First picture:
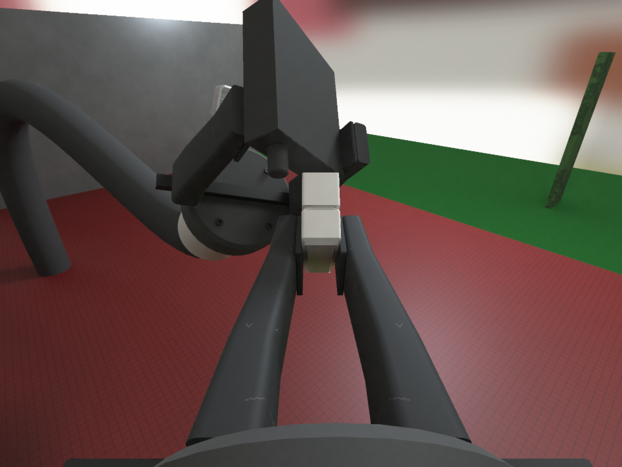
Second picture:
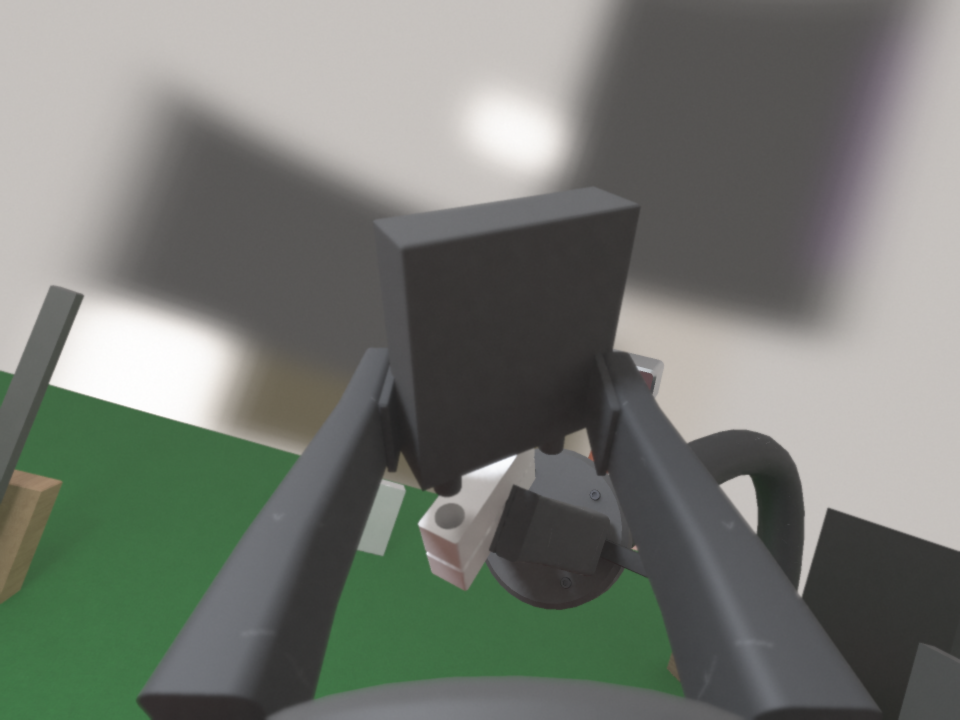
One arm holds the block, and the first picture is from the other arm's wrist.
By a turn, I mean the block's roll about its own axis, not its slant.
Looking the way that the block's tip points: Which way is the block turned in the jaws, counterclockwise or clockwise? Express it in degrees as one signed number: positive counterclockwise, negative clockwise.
29

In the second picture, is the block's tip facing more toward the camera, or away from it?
away

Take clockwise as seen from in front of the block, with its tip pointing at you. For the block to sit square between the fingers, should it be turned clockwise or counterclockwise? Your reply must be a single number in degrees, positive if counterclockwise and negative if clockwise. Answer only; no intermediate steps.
29

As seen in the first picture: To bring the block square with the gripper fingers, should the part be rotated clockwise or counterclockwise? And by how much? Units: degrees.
29° counterclockwise
